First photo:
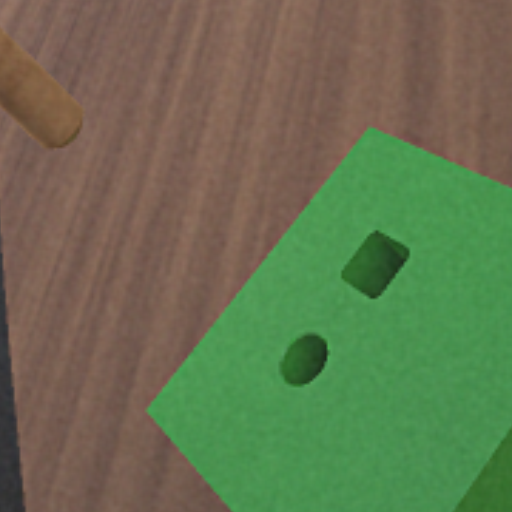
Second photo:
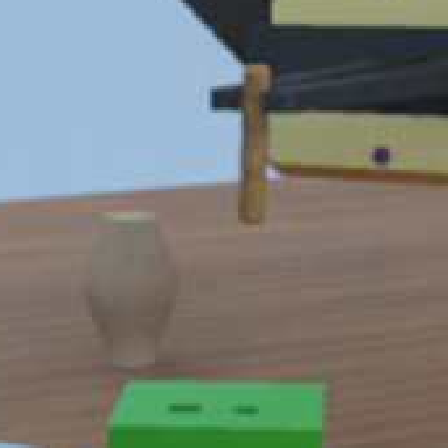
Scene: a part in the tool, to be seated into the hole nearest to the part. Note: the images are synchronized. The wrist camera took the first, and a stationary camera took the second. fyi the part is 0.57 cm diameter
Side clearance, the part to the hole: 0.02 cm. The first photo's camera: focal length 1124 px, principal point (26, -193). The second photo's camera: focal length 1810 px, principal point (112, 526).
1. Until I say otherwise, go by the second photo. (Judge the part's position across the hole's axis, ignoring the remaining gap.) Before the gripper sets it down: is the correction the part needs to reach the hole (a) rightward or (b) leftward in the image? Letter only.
b
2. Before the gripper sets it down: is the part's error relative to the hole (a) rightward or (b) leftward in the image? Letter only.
a
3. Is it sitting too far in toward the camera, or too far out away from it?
Too far out away from it
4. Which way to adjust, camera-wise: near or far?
Near.
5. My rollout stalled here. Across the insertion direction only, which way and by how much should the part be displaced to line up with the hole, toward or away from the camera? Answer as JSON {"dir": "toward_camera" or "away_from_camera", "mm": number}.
{"dir": "toward_camera", "mm": 1.2}
